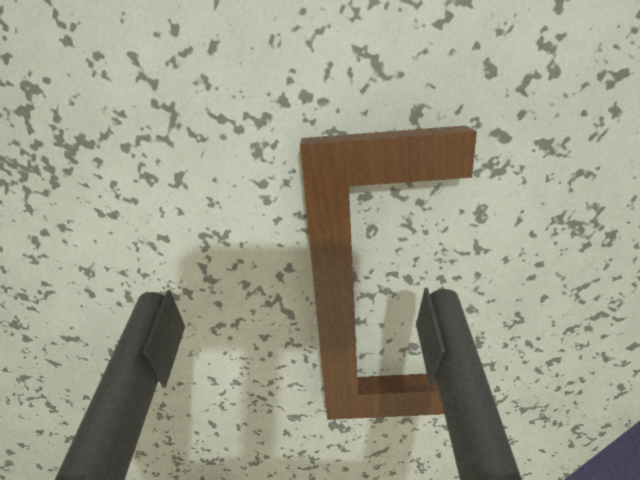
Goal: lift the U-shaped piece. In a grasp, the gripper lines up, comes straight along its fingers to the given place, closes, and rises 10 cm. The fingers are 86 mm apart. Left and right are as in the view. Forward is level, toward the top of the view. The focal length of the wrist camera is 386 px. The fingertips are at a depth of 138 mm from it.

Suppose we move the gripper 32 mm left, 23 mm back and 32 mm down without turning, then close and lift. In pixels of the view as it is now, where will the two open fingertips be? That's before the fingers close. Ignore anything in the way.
[142, 307] and [328, 305]

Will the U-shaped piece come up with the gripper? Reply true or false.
false

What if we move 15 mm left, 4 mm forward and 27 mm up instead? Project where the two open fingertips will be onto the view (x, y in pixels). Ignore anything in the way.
[94, 353] and [391, 351]

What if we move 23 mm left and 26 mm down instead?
[144, 271] and [349, 268]

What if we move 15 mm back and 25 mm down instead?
[204, 301] and [403, 299]
